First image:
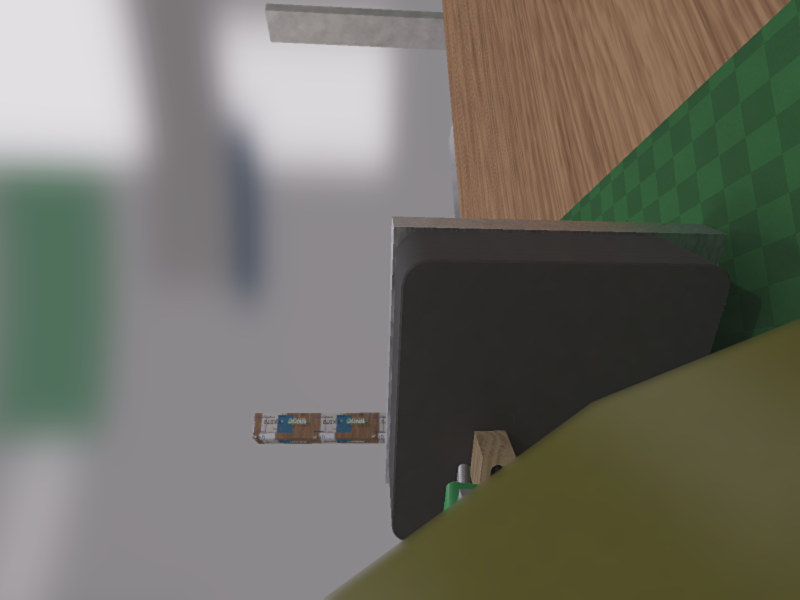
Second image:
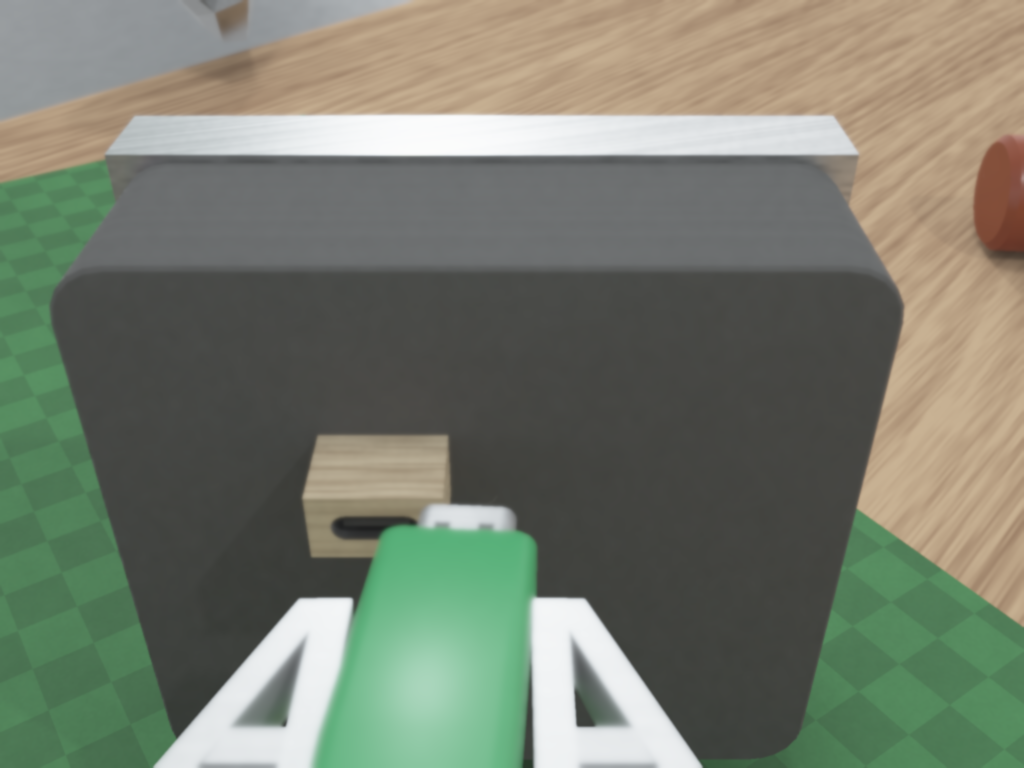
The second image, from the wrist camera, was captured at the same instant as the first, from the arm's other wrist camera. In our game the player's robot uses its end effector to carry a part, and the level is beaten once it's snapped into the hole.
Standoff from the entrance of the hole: 10.0 mm
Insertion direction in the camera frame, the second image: [0.00, -0.58, 0.82]
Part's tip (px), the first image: (463, 477)
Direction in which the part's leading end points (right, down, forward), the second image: [0.07, -0.43, 0.90]

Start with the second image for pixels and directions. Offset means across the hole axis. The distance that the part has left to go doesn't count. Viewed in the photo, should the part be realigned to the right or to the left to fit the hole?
Left
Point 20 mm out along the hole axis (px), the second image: (350, 691)
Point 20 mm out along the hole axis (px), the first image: (519, 549)
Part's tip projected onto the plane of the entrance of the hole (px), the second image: (472, 444)
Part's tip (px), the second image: (468, 516)
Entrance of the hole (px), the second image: (375, 528)

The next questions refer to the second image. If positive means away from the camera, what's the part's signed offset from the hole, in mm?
-11.8 mm

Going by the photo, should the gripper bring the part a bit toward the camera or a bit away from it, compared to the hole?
A bit away from the camera, 11.8 mm.
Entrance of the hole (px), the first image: (496, 480)
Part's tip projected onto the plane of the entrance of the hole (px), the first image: (455, 447)
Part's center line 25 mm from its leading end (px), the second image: (427, 726)

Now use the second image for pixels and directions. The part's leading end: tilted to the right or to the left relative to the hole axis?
Right

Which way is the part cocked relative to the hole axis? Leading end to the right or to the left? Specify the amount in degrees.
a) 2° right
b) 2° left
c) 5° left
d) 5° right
d

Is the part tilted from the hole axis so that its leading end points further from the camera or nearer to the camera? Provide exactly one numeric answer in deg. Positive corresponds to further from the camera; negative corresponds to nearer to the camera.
9

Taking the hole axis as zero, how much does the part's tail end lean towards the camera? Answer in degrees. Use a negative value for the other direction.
9

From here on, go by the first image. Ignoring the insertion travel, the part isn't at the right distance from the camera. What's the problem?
It's too close to the camera.

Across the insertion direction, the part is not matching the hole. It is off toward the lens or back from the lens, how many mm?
Toward the lens, 12.7 mm.
